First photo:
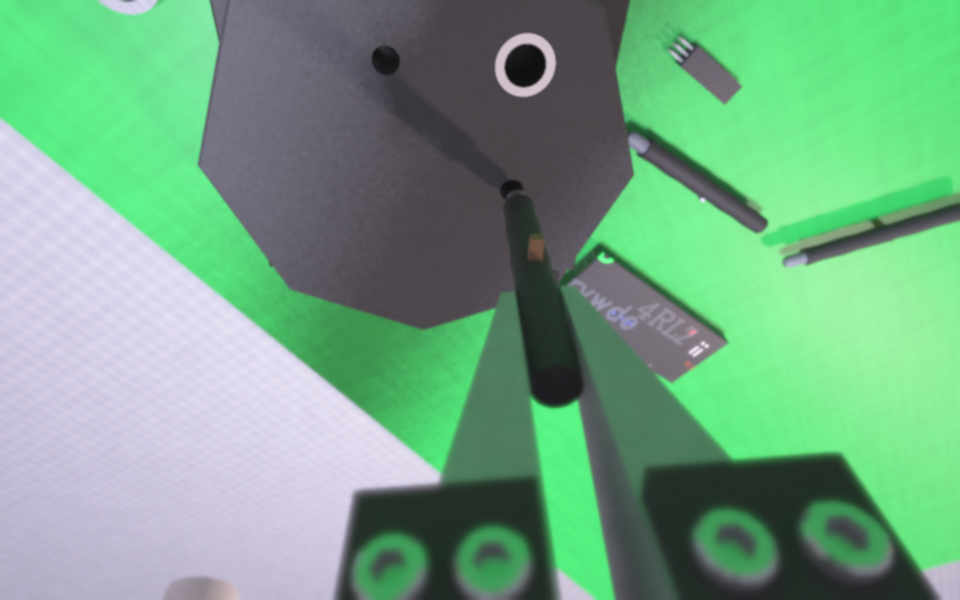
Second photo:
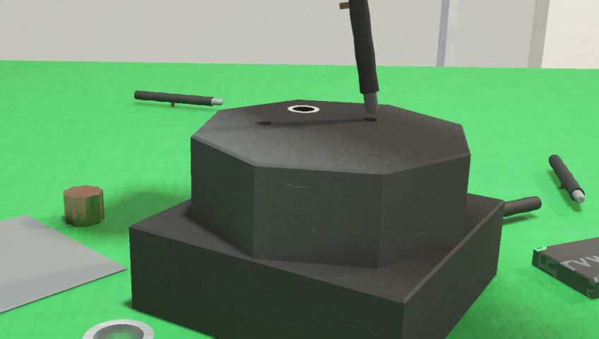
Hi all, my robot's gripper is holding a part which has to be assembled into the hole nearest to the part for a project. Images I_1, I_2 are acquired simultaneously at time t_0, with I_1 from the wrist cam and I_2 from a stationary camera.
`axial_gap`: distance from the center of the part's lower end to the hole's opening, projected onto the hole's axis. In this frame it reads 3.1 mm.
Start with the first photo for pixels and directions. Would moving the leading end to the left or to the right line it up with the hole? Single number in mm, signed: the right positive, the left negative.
-0.8
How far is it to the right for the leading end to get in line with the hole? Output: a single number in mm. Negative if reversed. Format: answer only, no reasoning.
-0.8
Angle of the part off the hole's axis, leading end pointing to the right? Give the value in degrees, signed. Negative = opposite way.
1
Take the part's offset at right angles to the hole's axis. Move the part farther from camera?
No
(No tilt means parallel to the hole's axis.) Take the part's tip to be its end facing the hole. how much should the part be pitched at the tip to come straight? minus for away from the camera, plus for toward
+10°
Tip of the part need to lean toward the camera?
Yes
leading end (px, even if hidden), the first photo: [516, 198]
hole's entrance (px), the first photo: [511, 190]
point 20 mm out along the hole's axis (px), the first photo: [521, 228]
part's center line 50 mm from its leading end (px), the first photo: [534, 282]
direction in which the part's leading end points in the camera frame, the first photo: [0.00, -0.49, 0.87]
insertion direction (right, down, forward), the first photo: [-0.06, -0.63, 0.78]
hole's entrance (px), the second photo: [369, 119]
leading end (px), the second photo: [372, 112]
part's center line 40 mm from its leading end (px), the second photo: [360, 20]
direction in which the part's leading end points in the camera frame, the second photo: [0.15, 0.95, 0.28]
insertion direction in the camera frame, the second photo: [-0.03, 0.95, 0.30]
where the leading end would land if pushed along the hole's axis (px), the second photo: [371, 119]
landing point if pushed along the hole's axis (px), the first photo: [515, 192]
